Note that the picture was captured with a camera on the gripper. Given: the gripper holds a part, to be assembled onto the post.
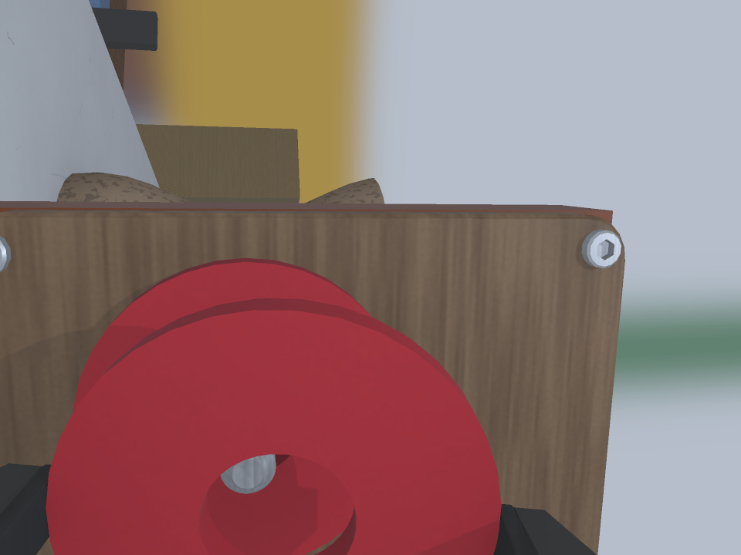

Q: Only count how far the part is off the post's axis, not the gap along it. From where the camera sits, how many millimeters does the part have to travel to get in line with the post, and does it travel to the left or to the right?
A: 4 mm, to the left
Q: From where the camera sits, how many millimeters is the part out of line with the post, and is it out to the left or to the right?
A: 4 mm, to the right
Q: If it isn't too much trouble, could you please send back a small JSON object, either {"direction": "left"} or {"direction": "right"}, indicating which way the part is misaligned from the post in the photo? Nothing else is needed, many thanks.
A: {"direction": "right"}
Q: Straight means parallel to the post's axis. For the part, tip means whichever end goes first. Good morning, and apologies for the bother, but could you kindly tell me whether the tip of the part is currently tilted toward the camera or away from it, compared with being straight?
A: Toward
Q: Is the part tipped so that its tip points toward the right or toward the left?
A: Its tip points toward the right.
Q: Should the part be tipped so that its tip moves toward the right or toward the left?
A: Its tip should move toward the left.
